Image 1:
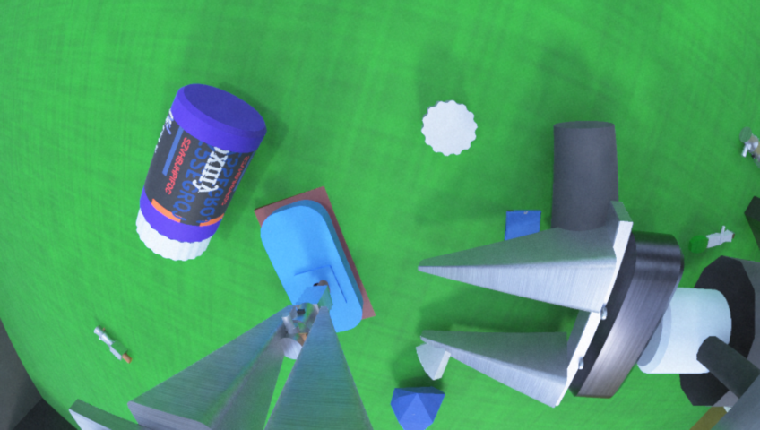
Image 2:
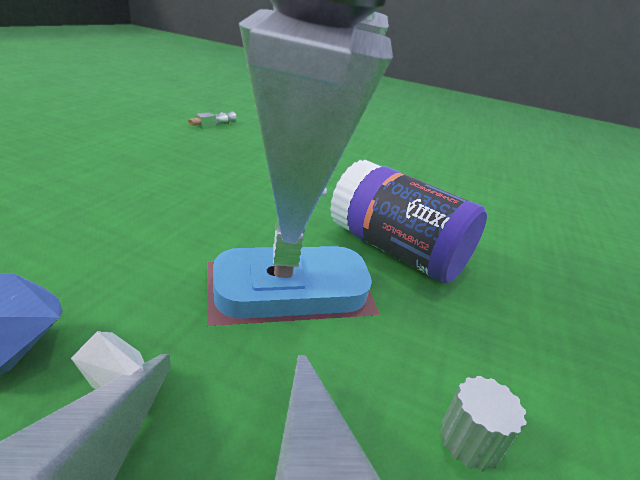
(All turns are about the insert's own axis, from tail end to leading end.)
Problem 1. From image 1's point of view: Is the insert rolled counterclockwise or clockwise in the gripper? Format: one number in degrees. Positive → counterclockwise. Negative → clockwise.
10.9

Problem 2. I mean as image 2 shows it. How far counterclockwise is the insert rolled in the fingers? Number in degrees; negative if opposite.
10.9

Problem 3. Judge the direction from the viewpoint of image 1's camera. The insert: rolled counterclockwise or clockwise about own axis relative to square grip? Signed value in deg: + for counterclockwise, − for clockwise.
10.9

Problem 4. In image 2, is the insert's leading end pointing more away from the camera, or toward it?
Away

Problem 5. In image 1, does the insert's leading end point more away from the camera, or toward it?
Away

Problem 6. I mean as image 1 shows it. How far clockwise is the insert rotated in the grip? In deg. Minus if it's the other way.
-10.9
